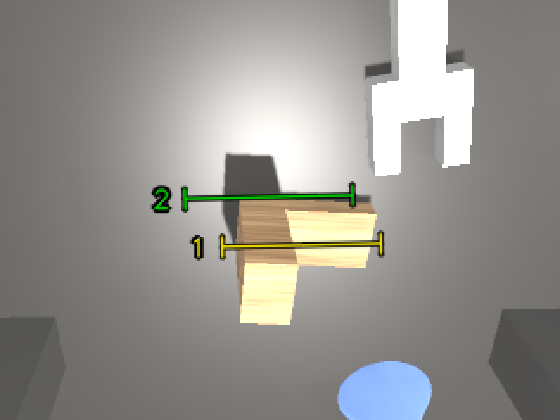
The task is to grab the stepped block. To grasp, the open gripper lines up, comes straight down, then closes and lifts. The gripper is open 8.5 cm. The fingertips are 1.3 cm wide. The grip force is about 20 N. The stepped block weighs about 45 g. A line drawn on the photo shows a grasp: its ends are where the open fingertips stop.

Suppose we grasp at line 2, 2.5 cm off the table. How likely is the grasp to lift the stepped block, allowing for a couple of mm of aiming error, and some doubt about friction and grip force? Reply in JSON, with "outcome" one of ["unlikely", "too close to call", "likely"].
{"outcome": "unlikely"}
